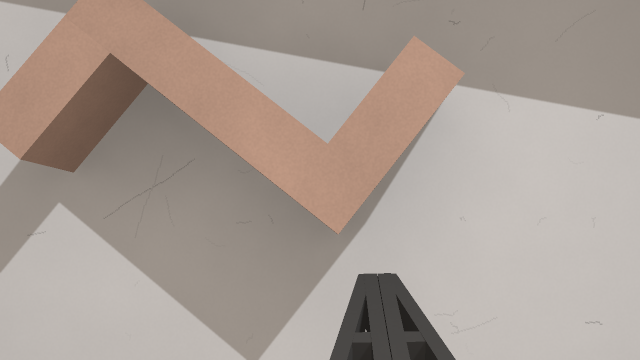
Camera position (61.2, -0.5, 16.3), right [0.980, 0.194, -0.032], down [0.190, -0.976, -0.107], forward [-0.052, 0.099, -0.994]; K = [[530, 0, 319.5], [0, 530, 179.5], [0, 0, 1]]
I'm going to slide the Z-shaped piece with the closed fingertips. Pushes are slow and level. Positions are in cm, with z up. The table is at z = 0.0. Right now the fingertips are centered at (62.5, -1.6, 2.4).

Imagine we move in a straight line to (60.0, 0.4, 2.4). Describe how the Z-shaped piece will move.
It slides along with almost no turn.

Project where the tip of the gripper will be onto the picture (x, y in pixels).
(296, 195)

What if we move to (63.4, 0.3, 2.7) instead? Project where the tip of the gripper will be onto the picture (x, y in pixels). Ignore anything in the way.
(426, 223)

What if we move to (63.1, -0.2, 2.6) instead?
(411, 241)

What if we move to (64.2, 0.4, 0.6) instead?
(442, 228)

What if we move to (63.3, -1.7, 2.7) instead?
(408, 302)
